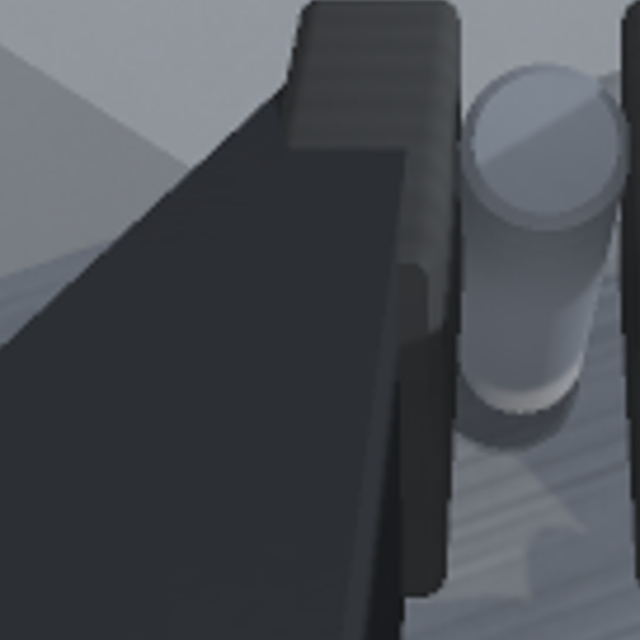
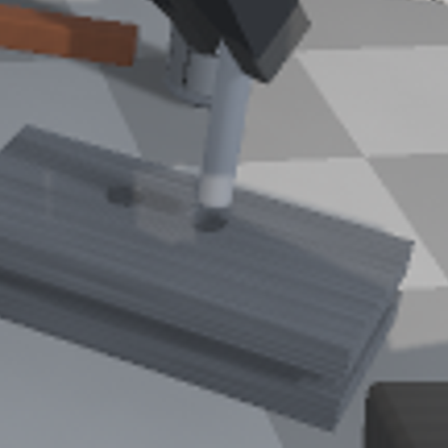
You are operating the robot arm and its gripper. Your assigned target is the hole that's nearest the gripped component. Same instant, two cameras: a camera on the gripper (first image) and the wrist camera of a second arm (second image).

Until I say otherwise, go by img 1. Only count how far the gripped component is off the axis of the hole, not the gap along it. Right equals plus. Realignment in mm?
-1.0 mm
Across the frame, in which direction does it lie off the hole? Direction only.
right
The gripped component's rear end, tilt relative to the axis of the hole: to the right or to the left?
Right
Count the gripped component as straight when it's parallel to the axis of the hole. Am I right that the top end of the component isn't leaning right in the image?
No
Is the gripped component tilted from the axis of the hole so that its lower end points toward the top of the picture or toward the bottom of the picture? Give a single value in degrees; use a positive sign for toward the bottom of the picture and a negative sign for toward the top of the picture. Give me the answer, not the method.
-2
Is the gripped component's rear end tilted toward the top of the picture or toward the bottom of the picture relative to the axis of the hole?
Down
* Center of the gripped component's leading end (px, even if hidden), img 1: [520, 352]
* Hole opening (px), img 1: [502, 378]
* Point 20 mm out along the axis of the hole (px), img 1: [497, 296]
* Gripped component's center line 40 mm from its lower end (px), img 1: [541, 181]
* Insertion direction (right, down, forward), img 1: [0.00, 0.35, 0.94]
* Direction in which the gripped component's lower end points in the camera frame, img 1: [-0.03, 0.31, 0.95]
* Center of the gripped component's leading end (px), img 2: [214, 200]
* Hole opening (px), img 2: [206, 220]
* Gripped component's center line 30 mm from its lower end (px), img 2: [235, 66]
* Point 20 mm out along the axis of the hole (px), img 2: [219, 132]
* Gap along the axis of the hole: 5.1 mm
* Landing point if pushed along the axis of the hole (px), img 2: [211, 221]
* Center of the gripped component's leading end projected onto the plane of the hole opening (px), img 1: [521, 371]
